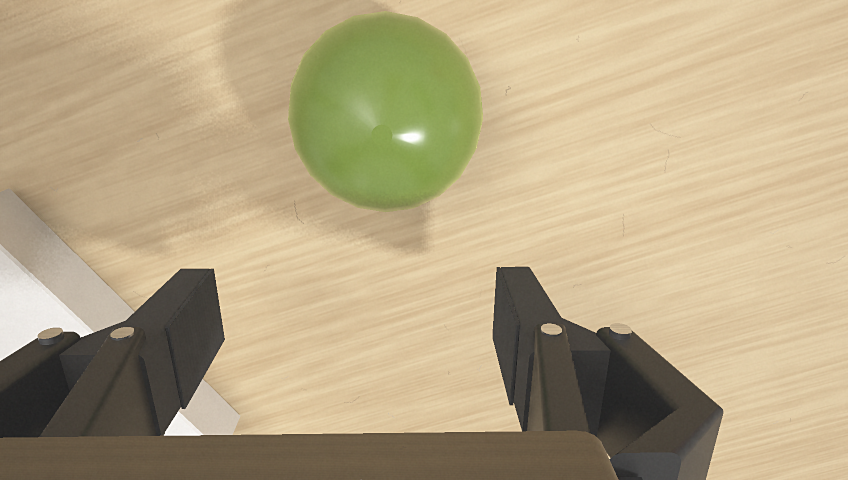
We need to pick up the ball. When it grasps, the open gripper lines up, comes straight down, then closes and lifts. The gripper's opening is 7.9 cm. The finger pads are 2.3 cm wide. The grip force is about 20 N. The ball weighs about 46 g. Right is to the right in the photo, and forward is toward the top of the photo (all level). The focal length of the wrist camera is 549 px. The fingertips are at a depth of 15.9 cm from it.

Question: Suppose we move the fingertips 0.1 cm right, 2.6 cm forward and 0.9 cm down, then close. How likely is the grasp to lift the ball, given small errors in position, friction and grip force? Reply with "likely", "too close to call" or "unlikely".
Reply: unlikely
